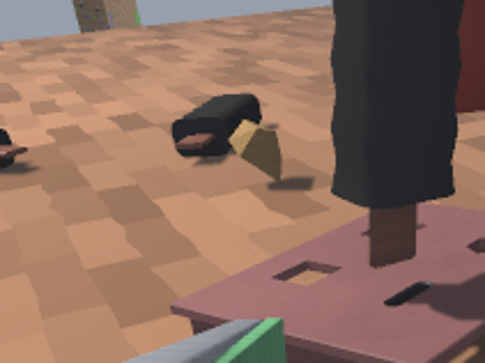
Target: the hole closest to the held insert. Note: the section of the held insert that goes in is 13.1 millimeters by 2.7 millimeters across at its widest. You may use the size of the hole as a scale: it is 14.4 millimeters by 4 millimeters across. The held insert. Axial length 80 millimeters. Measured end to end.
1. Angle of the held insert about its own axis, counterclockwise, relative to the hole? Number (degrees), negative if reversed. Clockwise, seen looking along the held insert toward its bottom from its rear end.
-11

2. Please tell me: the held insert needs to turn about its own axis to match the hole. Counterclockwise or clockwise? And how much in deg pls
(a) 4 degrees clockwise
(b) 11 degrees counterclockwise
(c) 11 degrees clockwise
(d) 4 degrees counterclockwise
b

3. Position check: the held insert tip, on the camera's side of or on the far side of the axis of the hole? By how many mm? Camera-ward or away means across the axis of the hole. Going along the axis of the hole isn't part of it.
far side, 1.4 mm

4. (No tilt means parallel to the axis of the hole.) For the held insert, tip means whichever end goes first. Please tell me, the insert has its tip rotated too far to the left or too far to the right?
Too far to the left.

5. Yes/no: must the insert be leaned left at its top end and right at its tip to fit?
yes

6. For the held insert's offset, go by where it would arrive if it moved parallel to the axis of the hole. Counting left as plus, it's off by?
2.8 mm
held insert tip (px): (392, 261)
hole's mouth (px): (409, 293)
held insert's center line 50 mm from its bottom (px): (398, 36)

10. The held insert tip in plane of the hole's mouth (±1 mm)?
no
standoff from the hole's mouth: 7.9 mm
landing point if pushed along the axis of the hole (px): (396, 292)
